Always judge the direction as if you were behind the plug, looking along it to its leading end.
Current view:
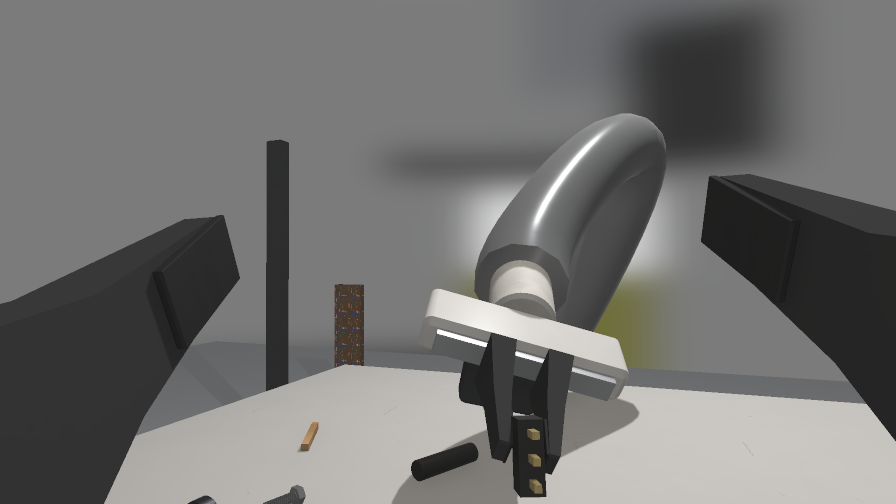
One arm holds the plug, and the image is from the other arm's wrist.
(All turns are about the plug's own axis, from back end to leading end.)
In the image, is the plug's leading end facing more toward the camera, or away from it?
toward
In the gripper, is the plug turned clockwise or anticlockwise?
clockwise
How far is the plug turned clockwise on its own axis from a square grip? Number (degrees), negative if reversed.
16.0
